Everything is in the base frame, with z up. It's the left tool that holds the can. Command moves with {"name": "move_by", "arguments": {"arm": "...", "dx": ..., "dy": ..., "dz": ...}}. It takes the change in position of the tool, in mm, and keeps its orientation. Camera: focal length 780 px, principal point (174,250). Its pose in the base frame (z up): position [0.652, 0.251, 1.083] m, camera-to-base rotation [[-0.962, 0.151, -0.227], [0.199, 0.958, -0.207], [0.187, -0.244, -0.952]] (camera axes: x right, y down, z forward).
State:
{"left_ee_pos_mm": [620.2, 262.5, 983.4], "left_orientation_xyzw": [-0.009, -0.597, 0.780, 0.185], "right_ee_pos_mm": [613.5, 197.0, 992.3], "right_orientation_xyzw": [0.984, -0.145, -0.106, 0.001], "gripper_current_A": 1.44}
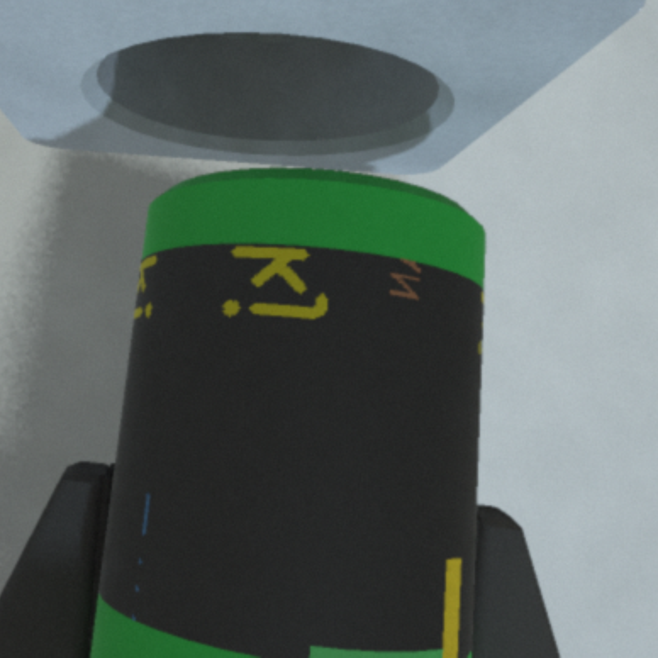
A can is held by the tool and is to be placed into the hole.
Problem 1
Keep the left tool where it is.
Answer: {"name": "move_by", "arguments": {"arm": "left", "dx": 0.0, "dy": 0.0, "dz": 0.0}}
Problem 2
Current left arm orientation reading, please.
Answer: [-0.009, -0.597, 0.780, 0.185]
